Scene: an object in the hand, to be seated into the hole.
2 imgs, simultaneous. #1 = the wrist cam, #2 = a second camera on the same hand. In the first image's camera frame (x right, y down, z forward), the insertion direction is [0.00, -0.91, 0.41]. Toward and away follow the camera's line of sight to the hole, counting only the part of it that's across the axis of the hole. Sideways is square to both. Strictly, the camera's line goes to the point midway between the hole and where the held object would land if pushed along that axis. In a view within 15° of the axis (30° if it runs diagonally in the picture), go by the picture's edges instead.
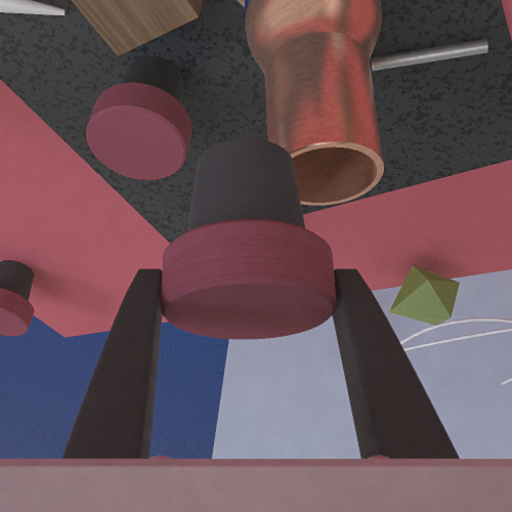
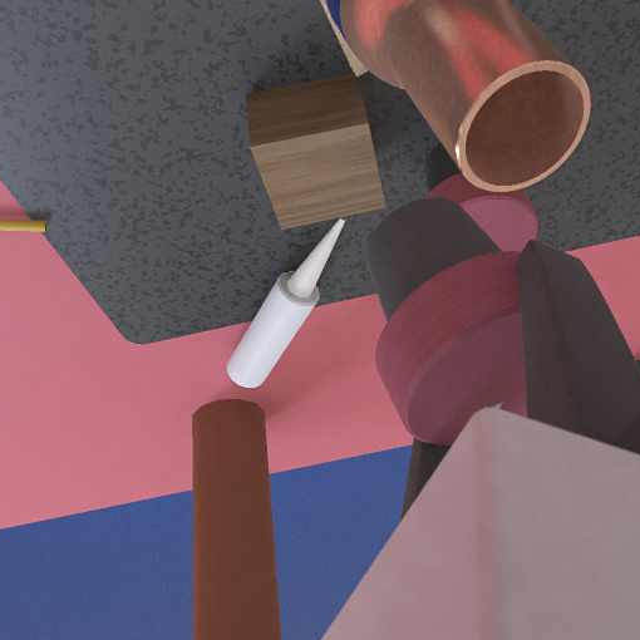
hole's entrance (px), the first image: [325, 177]
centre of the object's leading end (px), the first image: [244, 166]
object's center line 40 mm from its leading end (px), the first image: [247, 298]
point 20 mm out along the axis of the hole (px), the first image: [330, 230]
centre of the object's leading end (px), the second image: [418, 243]
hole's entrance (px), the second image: [525, 131]
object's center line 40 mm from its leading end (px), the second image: [492, 365]
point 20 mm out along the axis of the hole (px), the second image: [564, 179]
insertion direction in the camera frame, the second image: [-0.40, -0.72, 0.57]
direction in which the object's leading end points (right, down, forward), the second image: [-0.42, -0.72, 0.56]
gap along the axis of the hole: 12 mm
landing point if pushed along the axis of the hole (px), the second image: [400, 211]
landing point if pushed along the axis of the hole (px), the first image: [244, 131]
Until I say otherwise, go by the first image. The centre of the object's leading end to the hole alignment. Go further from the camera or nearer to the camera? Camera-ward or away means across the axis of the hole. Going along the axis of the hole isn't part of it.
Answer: further
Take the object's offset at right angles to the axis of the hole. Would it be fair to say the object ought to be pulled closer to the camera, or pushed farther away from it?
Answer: pushed
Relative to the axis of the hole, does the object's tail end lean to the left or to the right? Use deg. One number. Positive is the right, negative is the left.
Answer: 0
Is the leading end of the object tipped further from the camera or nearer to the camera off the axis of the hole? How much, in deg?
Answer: nearer, 1°
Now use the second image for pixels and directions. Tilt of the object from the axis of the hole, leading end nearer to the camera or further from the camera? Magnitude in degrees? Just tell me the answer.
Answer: nearer, 1°
